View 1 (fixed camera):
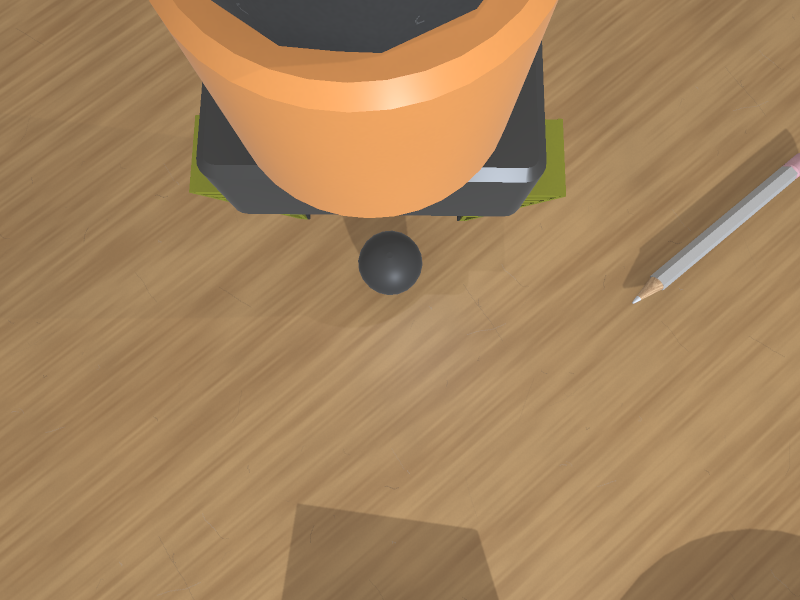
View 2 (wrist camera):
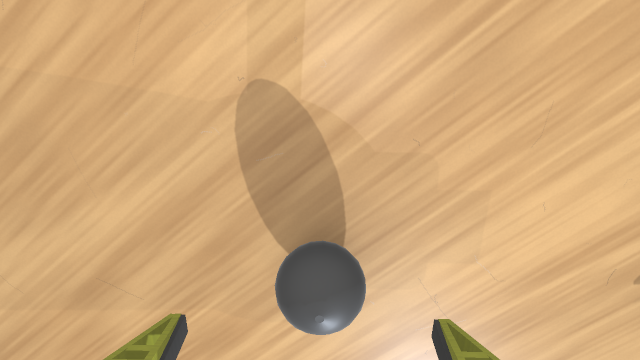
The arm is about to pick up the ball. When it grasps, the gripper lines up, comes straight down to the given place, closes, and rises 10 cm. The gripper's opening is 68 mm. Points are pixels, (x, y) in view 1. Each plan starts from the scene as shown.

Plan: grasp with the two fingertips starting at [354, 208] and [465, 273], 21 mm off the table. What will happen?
It slips out as the fingers close.

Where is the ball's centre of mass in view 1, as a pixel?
[390, 263]

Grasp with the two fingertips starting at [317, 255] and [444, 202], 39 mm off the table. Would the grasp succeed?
No
